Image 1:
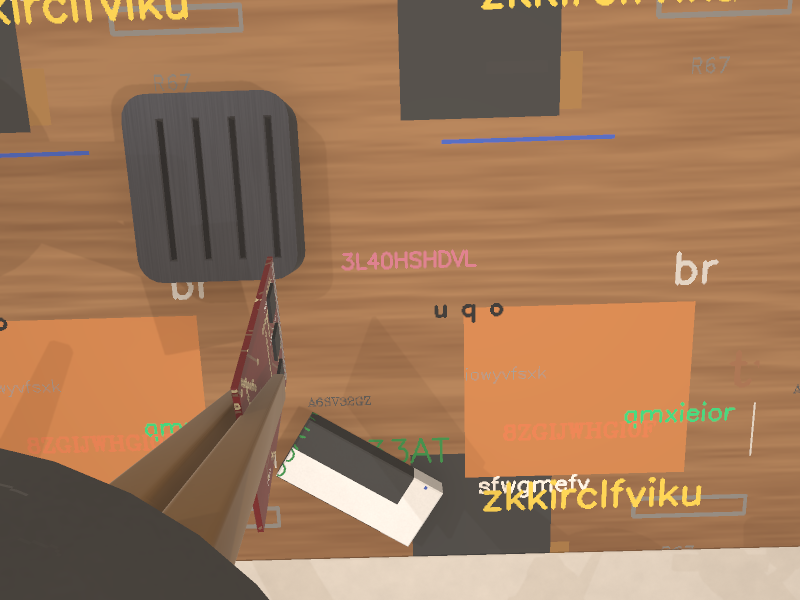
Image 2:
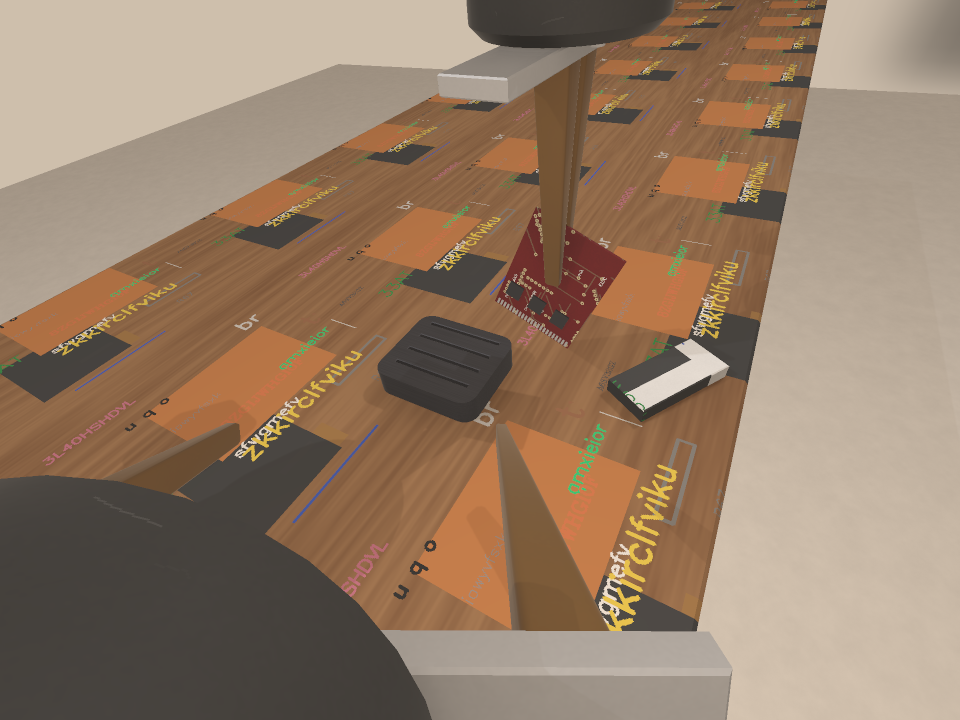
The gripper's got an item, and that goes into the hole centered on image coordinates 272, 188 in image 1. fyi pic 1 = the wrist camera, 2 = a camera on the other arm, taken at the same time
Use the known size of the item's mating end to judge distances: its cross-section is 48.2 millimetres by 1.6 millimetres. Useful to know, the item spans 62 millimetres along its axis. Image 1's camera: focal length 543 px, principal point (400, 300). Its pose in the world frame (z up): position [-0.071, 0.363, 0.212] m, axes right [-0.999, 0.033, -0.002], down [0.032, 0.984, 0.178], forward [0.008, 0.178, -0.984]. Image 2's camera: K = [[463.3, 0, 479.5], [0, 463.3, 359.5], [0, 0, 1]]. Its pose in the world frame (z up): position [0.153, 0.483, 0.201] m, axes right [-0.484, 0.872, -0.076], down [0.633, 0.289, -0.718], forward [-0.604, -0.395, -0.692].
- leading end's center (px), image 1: (277, 321)
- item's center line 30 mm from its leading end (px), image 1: (266, 380)
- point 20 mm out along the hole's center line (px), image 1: (257, 186)
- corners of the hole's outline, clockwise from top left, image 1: (264, 116), (270, 116), (280, 256), (274, 256)
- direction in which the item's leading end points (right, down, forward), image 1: [-0.08, -0.52, 0.85]
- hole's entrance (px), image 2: (464, 333)
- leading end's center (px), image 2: (531, 323)
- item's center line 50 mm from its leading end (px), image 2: (569, 253)
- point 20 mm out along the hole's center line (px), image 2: (460, 307)
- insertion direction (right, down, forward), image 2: [0.08, 0.72, 0.69]
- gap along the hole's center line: 20 mm
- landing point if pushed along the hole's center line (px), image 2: (531, 349)
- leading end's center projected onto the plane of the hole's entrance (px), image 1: (289, 309)
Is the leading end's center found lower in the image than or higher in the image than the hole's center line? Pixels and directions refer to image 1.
lower
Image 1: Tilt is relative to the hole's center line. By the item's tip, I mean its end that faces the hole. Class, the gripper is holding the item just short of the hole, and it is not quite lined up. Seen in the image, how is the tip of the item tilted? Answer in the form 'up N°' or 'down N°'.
up 21°
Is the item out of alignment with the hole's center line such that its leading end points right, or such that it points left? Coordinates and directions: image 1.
left
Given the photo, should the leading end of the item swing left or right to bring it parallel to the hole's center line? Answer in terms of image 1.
right
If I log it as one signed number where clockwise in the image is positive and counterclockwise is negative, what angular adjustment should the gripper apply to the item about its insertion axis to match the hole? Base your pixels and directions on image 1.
-2°
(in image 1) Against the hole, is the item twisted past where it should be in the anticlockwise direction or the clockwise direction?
clockwise
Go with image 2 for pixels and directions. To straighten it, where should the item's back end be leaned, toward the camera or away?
It should be leaned away from the camera.
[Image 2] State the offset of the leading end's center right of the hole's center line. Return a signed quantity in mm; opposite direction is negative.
39
